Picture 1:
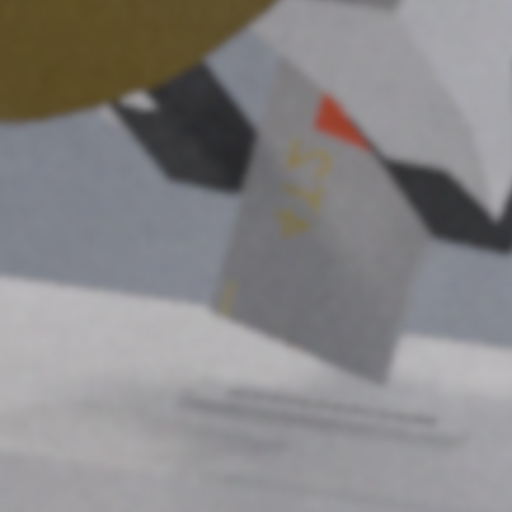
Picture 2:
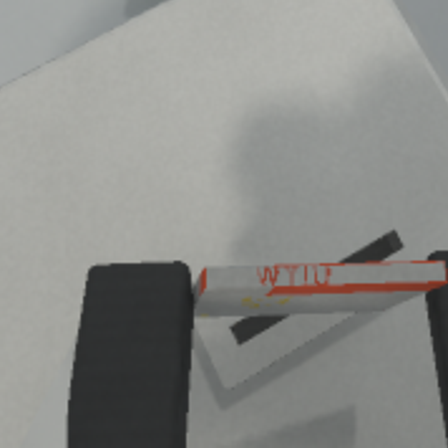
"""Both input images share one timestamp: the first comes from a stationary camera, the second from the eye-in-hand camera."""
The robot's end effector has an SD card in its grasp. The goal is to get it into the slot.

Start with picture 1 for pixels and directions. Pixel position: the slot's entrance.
(331, 406)
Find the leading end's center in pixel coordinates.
(296, 348)
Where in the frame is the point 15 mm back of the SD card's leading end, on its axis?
(331, 227)
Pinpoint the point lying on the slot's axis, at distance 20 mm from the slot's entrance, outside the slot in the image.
(355, 240)
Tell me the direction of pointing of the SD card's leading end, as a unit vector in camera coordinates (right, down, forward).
[-0.23, 0.90, 0.36]
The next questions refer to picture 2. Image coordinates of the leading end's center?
(284, 305)
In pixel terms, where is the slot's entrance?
(318, 286)
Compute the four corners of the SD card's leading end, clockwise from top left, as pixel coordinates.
(186, 299), (379, 293), (380, 311), (186, 318)
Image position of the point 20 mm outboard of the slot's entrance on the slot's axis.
(324, 279)
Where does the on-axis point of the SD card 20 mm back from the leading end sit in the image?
(308, 288)
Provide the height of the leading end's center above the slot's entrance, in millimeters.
6.4 mm
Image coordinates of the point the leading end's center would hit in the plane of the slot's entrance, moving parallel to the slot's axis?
(284, 306)
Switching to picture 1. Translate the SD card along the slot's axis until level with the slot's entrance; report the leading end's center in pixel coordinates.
(289, 400)
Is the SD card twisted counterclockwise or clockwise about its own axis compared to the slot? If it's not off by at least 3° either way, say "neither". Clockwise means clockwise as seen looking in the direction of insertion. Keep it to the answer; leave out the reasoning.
Clockwise
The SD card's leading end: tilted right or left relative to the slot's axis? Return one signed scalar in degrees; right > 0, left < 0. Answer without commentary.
-8
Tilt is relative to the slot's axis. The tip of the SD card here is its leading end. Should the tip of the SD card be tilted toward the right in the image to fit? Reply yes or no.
yes
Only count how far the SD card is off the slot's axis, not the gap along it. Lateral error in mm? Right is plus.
-5.0 mm
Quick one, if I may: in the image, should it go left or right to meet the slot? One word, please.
right
